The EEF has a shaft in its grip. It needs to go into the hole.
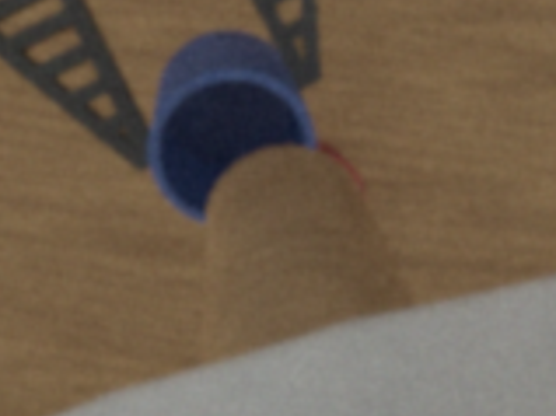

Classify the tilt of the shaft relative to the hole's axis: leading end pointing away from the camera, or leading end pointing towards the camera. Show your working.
If it were straight, the shaft would be seen about 21° from end-on
It's seen about 18° from end-on
Its back end leans 21 - 18 = 3° towards the camera, so its leading end points away from the camera
So: away

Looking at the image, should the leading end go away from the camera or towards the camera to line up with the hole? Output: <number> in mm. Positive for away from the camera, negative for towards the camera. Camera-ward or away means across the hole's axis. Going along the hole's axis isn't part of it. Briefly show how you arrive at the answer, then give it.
Leading end at (285, 221), hole at (232, 151)
Gap along the axis ≈ 17.4 mm
Pushed straight in, it lands at (278, 186)
Its miss has a component of 42.5 px away from the camera
Scale that way ≈ 5.75 px/mm
Offset = 42.5 / 5.75 = 7.4 mm
So: -7.4
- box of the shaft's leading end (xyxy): [205, 146, 365, 294]
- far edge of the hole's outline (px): (244, 218)
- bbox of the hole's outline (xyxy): [158, 80, 306, 219]
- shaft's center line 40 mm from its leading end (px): (309, 326)
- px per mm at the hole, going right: 6.2
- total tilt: 2°
